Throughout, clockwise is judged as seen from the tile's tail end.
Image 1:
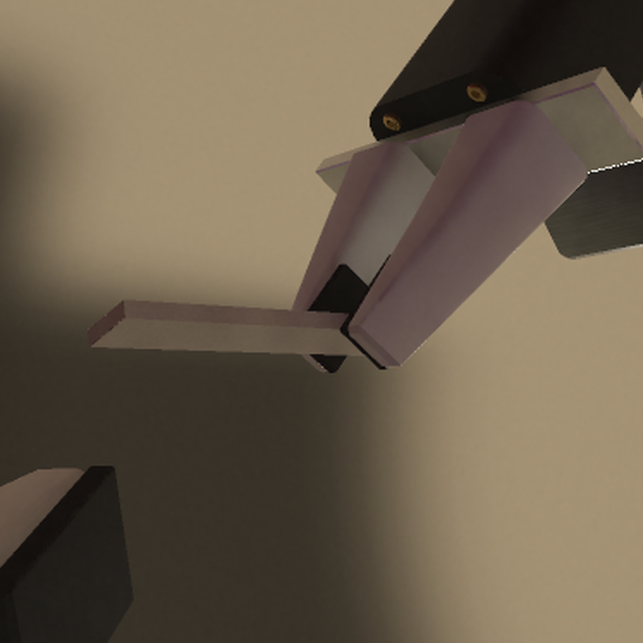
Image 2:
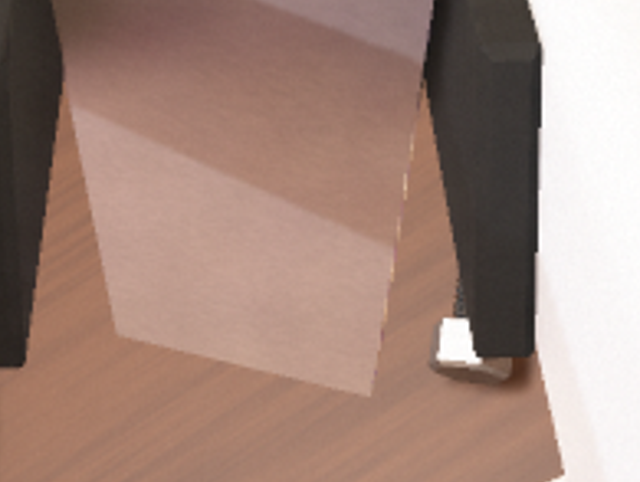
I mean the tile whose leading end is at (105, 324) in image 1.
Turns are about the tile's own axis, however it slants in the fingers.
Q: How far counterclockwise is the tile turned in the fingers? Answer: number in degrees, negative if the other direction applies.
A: -15
